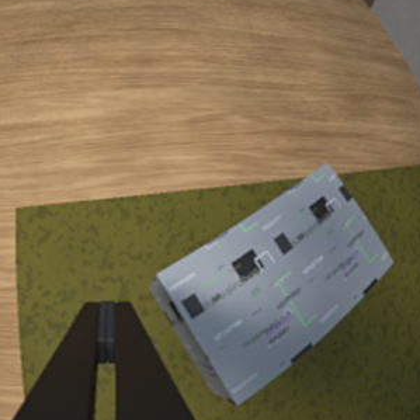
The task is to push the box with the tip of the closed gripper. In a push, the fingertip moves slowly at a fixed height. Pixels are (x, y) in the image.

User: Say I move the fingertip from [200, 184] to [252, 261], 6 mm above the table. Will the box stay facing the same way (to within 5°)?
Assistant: Yes
